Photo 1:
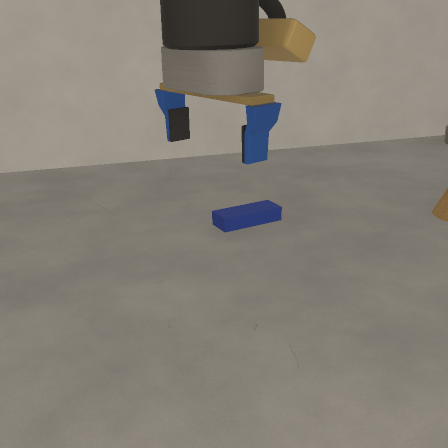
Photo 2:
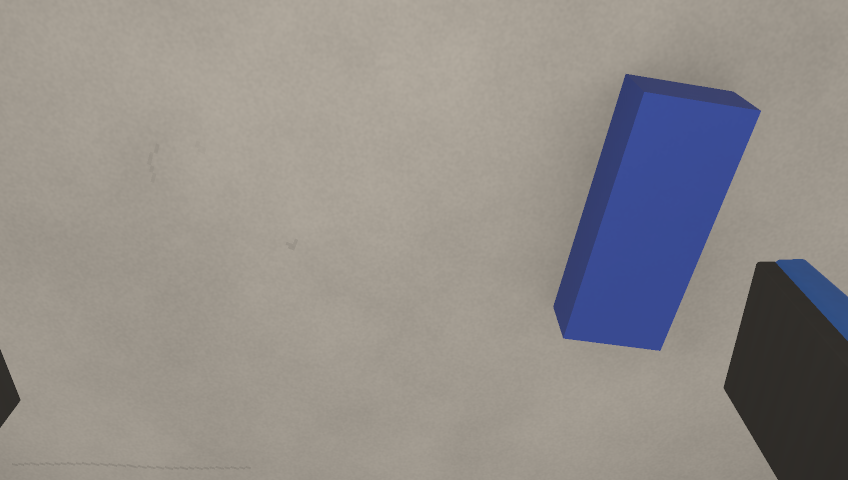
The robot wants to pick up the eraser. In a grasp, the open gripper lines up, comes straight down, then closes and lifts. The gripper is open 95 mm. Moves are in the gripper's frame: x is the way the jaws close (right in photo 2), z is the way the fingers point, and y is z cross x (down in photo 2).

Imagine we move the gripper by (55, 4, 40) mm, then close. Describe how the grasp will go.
It's held firmly, and lifts cleanly.

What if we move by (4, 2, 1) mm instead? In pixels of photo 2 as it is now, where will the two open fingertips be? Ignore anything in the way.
(38, 351) and (762, 339)

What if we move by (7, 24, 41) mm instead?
(183, 311) and (659, 303)
